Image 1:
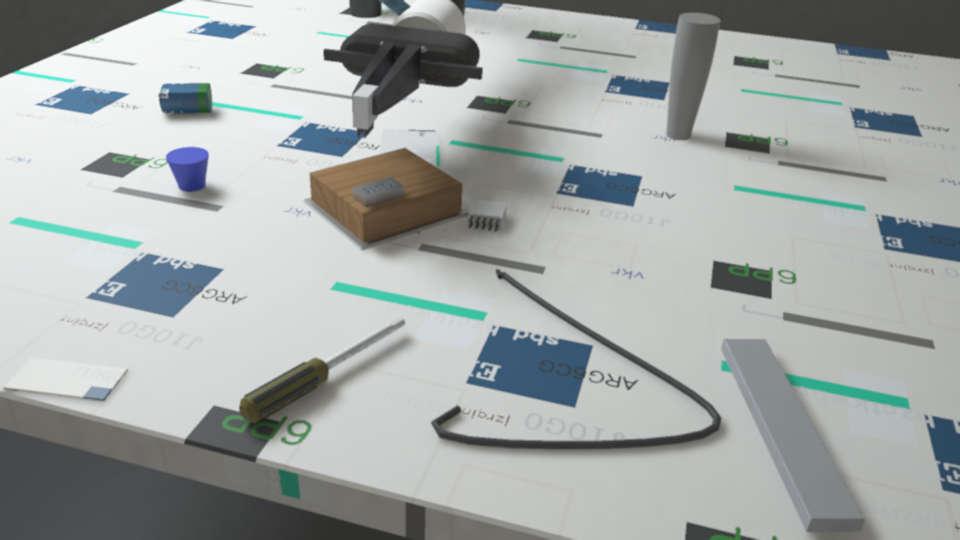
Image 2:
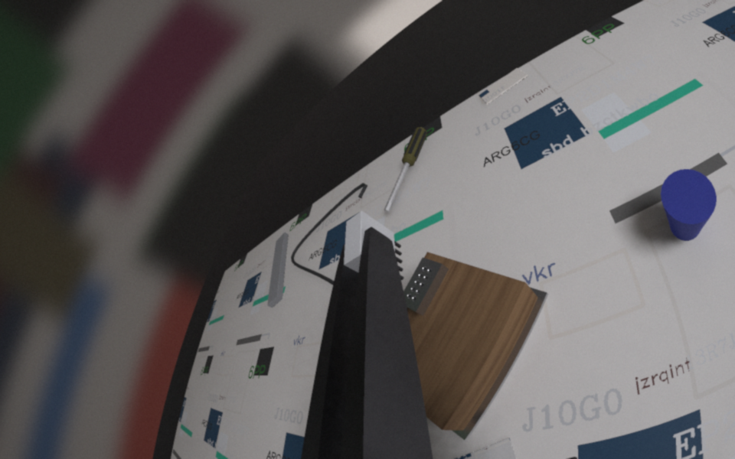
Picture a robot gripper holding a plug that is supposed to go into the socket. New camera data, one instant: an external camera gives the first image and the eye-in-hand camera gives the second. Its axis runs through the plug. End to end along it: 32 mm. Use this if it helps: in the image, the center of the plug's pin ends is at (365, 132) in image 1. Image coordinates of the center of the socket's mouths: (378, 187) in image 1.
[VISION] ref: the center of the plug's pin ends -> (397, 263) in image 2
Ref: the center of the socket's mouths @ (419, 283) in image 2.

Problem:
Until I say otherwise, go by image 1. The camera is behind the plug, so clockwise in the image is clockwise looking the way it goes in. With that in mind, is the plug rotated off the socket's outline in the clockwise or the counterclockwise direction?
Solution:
It's rotated off in the counterclockwise direction.
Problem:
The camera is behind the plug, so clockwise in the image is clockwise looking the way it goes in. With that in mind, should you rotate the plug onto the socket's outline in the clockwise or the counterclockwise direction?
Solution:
Rotate it in the clockwise direction.
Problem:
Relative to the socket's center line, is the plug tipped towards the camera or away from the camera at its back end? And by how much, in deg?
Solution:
away, 1.9 degrees
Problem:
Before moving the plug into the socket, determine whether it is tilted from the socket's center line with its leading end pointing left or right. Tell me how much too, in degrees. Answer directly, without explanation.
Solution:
left, 1.7 degrees
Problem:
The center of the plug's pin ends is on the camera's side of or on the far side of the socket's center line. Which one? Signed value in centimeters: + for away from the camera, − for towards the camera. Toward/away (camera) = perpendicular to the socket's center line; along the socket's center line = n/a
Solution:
+1.4
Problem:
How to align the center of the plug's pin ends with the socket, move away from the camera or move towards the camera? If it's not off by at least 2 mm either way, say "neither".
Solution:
towards
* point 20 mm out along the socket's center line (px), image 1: (378, 162)
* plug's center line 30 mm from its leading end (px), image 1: (365, 93)
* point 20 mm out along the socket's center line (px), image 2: (399, 270)
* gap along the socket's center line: 3.8 cm
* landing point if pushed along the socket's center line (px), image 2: (436, 290)
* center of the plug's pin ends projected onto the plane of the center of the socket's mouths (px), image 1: (366, 179)
